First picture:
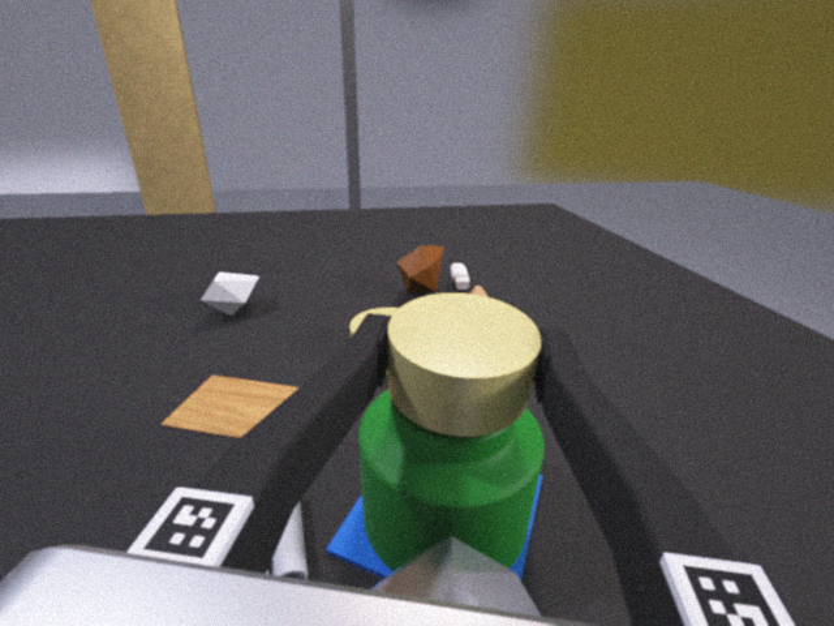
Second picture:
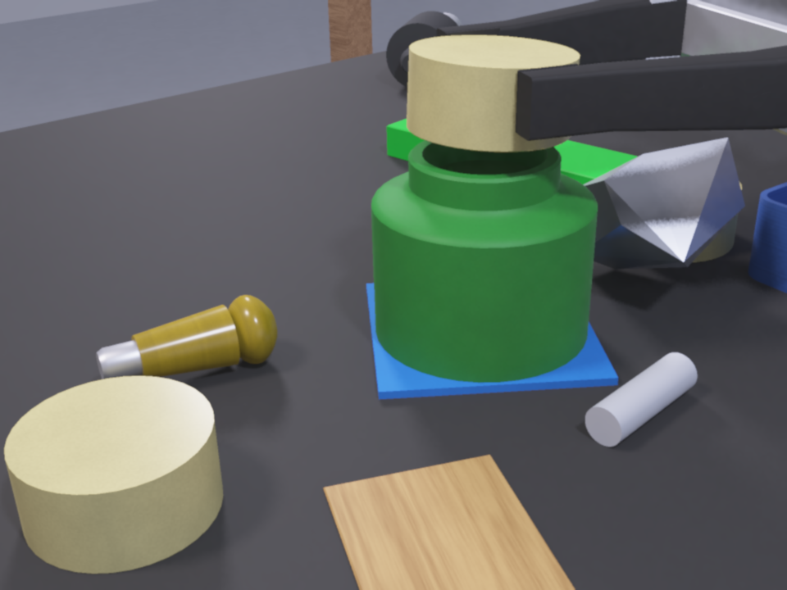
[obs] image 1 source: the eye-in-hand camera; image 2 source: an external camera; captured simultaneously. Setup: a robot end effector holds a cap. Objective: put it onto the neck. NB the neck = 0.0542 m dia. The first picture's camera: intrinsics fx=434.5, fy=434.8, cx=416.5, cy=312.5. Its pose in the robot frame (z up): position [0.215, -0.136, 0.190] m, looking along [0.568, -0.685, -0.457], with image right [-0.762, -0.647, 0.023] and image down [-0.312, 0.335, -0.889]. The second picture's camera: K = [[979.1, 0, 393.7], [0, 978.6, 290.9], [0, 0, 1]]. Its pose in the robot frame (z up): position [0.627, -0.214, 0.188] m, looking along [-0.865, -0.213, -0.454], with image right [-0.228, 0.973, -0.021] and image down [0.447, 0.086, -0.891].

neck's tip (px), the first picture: [453, 396]
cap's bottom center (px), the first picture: [457, 384]
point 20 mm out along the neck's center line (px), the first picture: [456, 357]
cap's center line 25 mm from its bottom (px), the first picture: [463, 334]
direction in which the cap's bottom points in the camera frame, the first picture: [-0.04, 0.86, 0.52]
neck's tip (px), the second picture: [484, 153]
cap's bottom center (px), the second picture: [488, 128]
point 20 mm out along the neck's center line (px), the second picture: [485, 97]
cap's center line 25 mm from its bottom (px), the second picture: [493, 57]
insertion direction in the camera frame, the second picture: [0.02, 0.89, 0.45]
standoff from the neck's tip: 8.3 mm
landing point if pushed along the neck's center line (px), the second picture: [487, 151]
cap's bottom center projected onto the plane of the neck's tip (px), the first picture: [456, 400]

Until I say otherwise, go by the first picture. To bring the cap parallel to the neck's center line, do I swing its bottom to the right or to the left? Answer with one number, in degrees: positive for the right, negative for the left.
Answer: 1

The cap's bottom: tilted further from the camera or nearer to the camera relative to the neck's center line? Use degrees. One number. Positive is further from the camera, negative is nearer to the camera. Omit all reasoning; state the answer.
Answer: 4

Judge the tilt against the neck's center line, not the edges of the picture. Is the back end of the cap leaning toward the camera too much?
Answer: Yes

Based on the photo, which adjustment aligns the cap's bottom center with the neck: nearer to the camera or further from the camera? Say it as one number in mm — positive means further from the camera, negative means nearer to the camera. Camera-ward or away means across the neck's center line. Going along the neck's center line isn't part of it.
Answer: 2.0

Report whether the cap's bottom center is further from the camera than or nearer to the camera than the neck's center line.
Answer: nearer

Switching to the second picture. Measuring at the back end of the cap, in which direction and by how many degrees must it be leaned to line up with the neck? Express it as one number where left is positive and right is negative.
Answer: +3°

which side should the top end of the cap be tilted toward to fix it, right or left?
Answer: left

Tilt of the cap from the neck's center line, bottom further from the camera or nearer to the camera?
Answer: nearer

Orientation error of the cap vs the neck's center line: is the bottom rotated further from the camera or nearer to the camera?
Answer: nearer

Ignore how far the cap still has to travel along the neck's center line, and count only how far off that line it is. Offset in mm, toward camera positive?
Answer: -2.3 mm

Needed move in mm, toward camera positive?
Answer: 2.3 mm
